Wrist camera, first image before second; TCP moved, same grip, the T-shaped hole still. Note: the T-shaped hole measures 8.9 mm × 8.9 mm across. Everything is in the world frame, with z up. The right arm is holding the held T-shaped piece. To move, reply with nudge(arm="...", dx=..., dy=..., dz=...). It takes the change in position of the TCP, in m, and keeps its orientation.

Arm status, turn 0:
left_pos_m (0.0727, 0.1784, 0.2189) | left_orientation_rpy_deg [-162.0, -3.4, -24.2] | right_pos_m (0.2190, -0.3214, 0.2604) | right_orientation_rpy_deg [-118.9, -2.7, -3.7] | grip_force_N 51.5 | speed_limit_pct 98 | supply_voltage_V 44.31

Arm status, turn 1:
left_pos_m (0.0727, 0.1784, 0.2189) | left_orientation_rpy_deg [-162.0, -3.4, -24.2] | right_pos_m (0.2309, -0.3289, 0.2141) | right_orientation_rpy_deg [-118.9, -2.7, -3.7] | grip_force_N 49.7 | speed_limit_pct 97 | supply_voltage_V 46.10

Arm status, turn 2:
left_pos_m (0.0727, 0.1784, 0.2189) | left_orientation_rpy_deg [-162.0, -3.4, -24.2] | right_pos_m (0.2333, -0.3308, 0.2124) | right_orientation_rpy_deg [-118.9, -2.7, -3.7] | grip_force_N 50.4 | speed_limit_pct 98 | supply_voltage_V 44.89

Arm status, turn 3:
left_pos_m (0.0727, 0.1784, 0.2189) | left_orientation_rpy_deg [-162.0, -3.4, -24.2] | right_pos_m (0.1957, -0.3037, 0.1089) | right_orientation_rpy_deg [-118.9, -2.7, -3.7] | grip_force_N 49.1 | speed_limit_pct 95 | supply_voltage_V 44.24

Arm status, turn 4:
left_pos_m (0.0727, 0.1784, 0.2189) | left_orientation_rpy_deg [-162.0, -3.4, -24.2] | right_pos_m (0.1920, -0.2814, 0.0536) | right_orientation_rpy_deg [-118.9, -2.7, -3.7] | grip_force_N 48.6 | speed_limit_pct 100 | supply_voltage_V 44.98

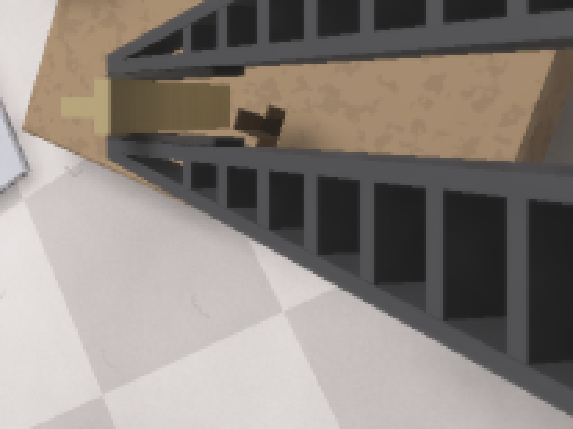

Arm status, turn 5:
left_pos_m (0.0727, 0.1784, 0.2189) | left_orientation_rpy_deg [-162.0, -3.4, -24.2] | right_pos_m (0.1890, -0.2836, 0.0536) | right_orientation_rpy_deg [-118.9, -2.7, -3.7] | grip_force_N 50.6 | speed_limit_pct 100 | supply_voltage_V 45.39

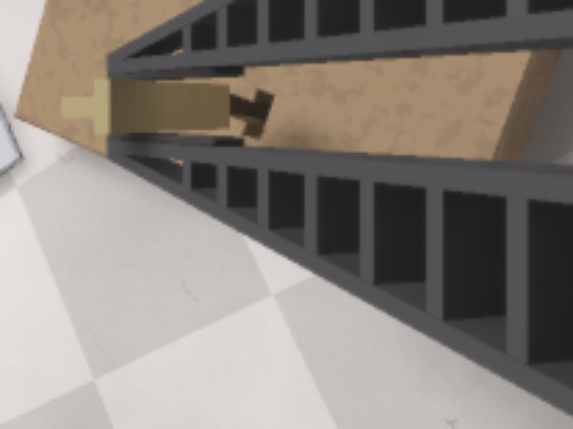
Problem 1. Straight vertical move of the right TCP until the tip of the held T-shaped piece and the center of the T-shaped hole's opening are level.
nudge(arm="right", dx=0.0000, dy=0.0000, dz=-0.0124)

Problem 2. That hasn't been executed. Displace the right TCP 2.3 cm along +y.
nudge(arm="right", dx=0.0000, dy=0.0230, dz=0.0000)

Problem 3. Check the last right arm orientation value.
[-118.9, -2.7, -3.7]
